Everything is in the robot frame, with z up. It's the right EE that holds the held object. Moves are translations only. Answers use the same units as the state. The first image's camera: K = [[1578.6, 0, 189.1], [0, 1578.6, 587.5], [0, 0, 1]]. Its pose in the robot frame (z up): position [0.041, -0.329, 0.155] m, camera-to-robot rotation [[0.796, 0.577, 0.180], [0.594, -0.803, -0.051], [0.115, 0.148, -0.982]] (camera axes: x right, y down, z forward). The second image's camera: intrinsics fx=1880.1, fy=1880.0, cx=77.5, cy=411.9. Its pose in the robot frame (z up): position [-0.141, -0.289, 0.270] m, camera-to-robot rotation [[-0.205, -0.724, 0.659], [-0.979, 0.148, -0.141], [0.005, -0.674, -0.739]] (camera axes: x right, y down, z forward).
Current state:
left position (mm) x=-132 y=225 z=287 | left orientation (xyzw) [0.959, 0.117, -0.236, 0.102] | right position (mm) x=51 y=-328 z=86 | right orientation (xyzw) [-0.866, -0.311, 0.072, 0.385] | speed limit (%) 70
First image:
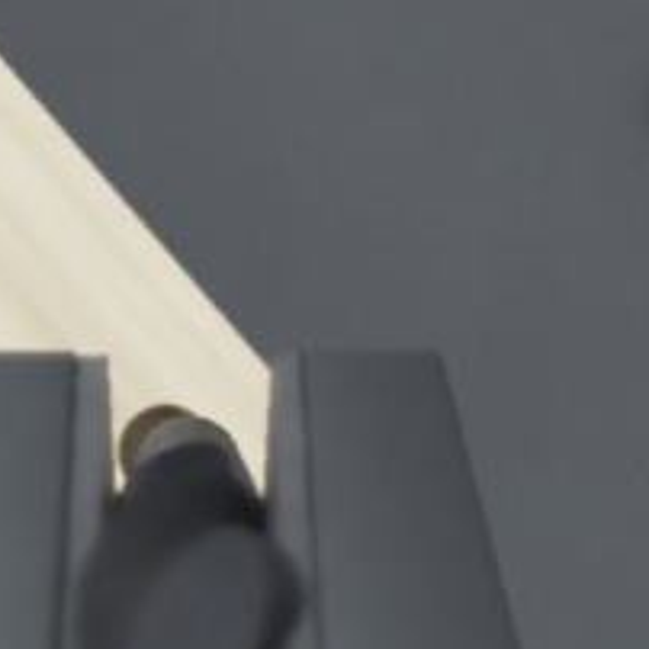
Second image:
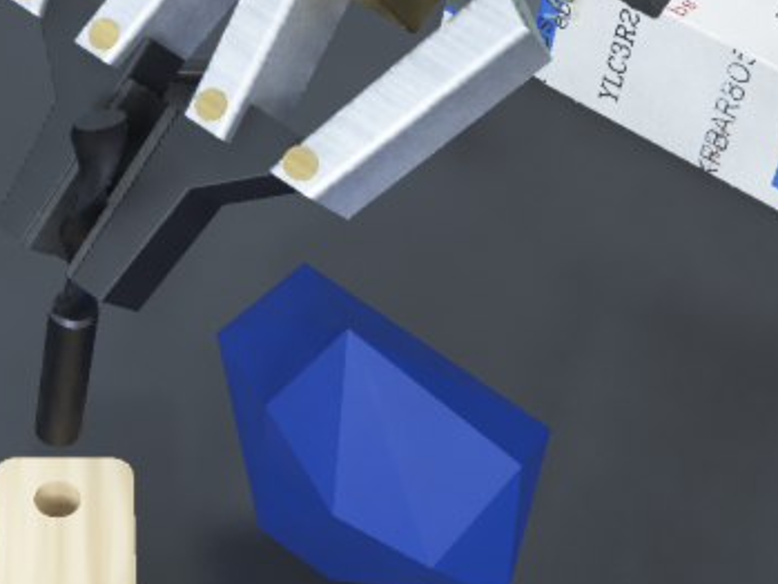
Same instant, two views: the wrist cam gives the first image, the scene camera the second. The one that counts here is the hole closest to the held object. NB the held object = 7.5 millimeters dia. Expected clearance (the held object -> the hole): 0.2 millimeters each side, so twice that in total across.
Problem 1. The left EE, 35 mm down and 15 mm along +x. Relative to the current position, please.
x=15 y=0 z=-35

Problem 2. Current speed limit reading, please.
70%

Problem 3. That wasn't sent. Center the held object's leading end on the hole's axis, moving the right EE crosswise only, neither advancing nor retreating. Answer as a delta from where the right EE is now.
x=0 y=0 z=0
